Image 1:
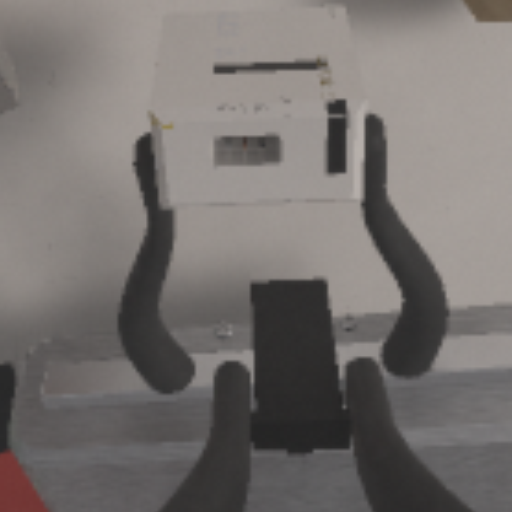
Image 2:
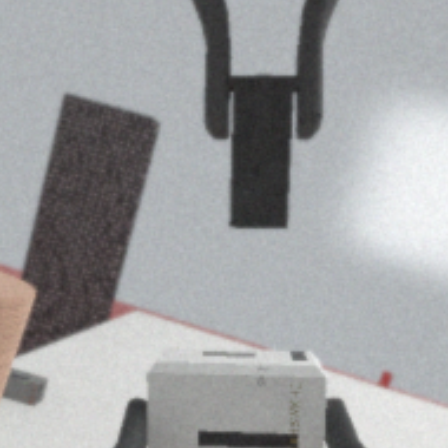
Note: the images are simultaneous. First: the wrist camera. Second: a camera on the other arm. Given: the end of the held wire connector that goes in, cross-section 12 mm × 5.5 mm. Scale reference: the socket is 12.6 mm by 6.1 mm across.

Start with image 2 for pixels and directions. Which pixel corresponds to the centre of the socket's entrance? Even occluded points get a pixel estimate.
x=228, y=354
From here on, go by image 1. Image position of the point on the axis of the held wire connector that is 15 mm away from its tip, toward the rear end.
x=294, y=359
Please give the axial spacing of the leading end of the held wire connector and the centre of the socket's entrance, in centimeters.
2.85
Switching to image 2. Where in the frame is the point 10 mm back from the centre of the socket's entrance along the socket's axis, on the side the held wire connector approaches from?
x=228, y=311
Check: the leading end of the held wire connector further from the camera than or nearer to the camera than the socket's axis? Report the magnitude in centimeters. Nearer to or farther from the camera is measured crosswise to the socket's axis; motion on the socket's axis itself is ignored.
0.94 cm nearer
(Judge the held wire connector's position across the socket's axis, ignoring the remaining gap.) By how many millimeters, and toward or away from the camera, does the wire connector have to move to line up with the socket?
9.4 mm away from the camera.
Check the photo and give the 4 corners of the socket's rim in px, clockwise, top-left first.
x=202, y=351, x=255, y=352, x=255, y=357, x=199, y=355
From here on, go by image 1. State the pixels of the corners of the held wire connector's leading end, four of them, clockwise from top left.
x=250, y=280, x=326, y=277, x=326, y=303, x=251, y=306
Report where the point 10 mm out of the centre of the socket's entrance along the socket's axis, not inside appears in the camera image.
x=246, y=181
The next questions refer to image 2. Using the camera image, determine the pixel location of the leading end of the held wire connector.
x=258, y=228
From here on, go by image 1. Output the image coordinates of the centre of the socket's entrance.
x=245, y=151
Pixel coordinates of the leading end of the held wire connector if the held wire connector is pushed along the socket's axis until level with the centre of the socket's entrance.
x=281, y=193
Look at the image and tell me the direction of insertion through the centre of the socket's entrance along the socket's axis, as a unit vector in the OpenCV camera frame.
[0.02, -0.60, 0.80]
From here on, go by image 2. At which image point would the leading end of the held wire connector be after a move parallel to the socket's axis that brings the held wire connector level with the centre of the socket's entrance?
x=255, y=362
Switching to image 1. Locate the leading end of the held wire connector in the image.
x=288, y=291
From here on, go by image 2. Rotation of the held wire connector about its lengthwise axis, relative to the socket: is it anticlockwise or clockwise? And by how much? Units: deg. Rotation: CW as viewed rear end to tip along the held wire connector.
0.0°
